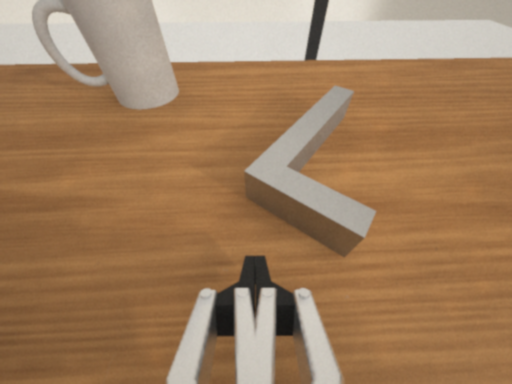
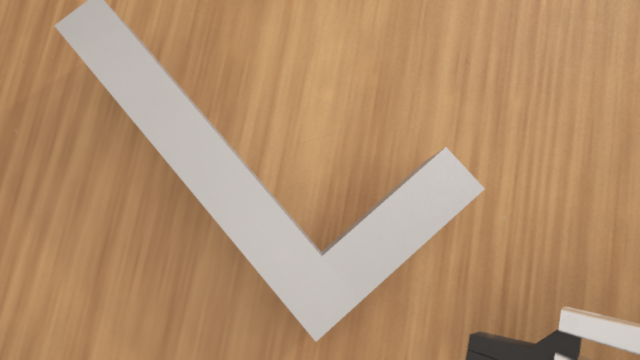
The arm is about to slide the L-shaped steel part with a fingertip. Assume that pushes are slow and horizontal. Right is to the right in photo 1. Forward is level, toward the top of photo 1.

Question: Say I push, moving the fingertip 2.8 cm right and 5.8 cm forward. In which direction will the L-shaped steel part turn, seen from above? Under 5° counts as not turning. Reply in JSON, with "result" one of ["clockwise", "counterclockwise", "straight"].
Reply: {"result": "straight"}

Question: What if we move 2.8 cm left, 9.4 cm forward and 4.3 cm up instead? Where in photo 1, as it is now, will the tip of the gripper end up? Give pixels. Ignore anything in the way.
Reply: [214, 109]
